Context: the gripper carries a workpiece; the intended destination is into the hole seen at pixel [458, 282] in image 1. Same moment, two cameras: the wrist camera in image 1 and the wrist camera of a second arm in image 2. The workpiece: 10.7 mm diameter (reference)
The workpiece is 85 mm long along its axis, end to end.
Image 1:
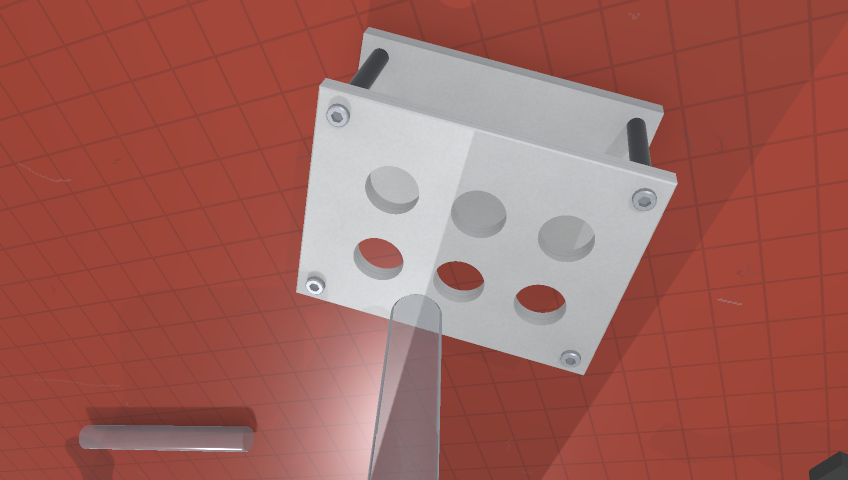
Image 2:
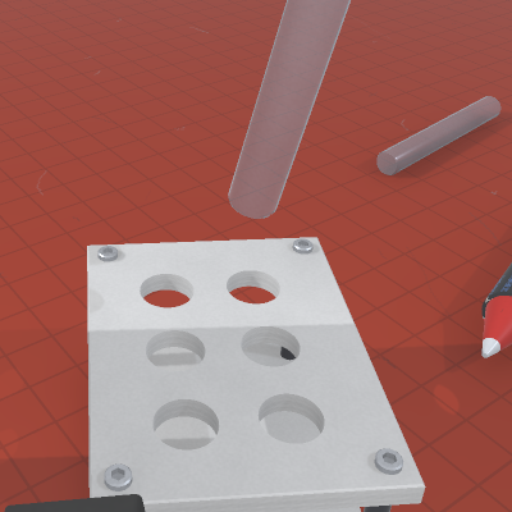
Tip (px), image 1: [416, 313]
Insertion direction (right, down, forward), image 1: [0.20, -0.56, 0.81]
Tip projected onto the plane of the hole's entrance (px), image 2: [240, 326]
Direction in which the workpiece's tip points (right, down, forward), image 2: [-0.18, 0.76, 0.62]
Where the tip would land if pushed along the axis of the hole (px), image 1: [444, 225]
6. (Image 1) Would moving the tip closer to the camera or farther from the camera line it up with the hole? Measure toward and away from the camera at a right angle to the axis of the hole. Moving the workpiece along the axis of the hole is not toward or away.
Farther
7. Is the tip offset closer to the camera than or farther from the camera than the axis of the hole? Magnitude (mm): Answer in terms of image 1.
16.2 mm closer
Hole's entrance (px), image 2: [175, 350]
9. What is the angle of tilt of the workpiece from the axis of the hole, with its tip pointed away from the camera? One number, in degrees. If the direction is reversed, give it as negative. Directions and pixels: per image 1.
9
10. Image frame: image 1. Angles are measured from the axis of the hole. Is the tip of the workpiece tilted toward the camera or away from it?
away
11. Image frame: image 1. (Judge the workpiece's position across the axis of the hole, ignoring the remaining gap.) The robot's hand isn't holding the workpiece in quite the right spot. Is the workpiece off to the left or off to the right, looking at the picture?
It's off to the left.
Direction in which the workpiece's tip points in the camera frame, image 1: [0.03, -0.46, 0.89]
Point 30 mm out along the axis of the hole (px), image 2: [178, 242]
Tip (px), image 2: [251, 203]
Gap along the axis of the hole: 34.2 mm
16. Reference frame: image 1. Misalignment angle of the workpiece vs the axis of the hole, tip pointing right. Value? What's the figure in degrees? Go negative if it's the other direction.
-8
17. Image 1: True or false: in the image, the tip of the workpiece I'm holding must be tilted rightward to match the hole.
True
